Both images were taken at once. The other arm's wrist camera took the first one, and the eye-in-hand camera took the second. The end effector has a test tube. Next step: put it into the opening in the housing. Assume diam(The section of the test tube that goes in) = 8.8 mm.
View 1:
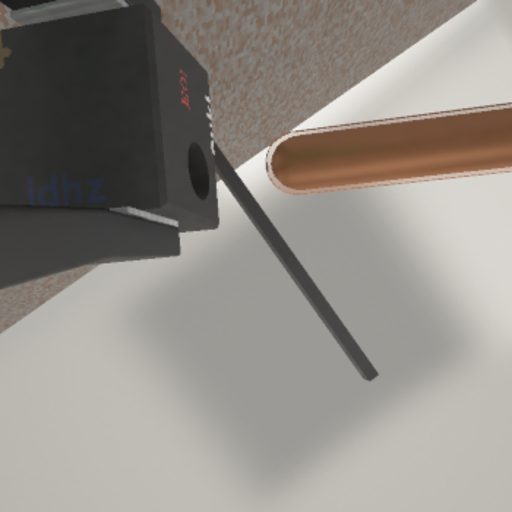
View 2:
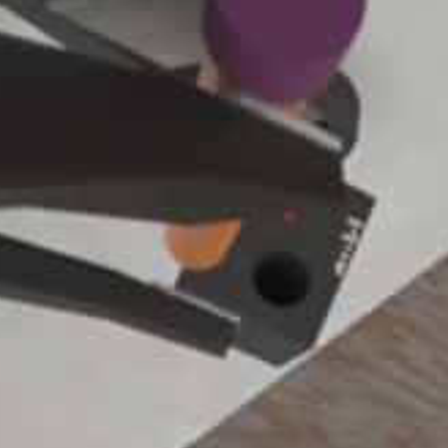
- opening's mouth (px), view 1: (199,171)
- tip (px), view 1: (266,167)
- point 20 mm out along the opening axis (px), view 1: (311,157)
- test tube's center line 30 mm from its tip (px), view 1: (483,141)
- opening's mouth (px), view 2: (281,278)
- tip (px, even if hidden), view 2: (193,244)
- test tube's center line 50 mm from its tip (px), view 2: (224,162)
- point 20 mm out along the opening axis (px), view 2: (300,259)
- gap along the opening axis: 16 mm
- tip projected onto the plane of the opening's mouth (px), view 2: (187,262)
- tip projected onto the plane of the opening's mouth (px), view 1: (164,179)
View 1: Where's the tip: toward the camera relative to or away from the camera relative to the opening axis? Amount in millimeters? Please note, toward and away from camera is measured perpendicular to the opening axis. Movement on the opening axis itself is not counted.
toward, 15 mm
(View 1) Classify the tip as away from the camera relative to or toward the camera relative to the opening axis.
toward
